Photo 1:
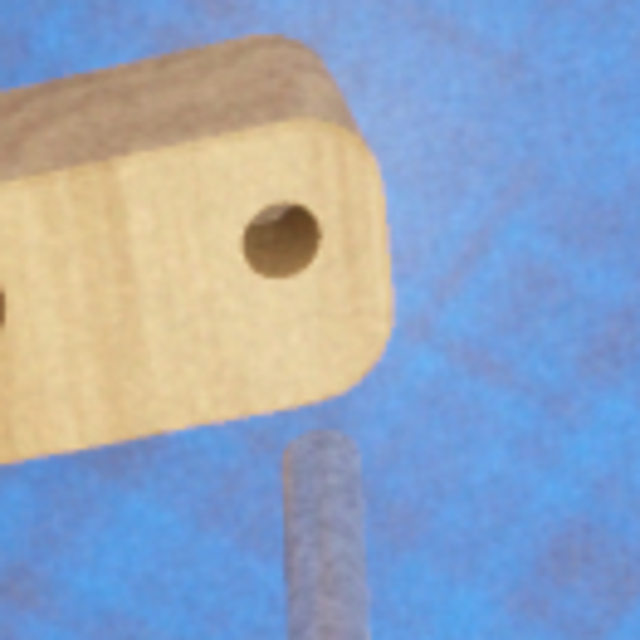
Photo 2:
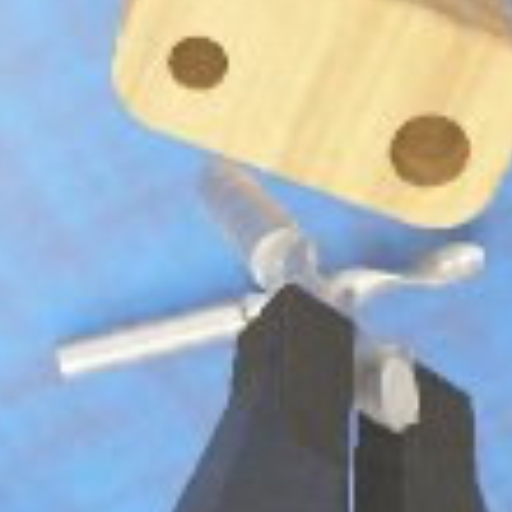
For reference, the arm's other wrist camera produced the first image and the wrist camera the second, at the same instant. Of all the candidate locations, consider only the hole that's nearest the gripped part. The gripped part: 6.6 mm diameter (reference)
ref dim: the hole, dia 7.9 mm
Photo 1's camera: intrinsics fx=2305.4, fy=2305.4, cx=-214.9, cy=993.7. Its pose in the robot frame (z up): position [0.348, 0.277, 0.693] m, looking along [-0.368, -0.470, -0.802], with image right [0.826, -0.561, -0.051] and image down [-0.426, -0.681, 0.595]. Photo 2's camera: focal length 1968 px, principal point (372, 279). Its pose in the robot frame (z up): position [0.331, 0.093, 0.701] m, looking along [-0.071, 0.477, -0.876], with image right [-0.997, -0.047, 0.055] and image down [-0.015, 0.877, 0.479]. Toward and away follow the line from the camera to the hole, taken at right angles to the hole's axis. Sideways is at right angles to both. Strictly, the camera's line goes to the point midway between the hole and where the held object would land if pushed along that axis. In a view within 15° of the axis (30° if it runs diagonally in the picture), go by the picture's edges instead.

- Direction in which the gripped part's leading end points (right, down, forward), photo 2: [-0.28, -0.28, 0.92]
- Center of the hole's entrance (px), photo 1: (281, 241)
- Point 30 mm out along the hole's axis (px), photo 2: (192, 161)
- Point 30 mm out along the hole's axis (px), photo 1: (322, 351)
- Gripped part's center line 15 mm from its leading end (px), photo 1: (325, 573)
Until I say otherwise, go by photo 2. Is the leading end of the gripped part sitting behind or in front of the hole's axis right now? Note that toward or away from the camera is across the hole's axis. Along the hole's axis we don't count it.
In front
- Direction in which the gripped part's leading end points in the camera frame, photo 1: [0.11, -0.80, 0.59]
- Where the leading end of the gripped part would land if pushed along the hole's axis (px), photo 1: (263, 283)
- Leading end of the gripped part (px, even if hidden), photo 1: (320, 454)
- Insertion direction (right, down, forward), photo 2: [-0.06, -0.48, 0.88]
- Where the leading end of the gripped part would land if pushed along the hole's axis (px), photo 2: (224, 43)
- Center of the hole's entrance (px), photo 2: (198, 63)
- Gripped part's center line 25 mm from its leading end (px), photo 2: (272, 246)
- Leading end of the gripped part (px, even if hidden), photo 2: (220, 186)
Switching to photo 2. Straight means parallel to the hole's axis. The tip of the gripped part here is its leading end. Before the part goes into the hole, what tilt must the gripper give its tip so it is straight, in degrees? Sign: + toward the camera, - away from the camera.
+12°
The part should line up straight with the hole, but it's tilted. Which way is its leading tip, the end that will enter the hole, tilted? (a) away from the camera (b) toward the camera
a
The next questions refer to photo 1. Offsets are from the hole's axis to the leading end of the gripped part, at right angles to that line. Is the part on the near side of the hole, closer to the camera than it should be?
No
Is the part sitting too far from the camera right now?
Yes
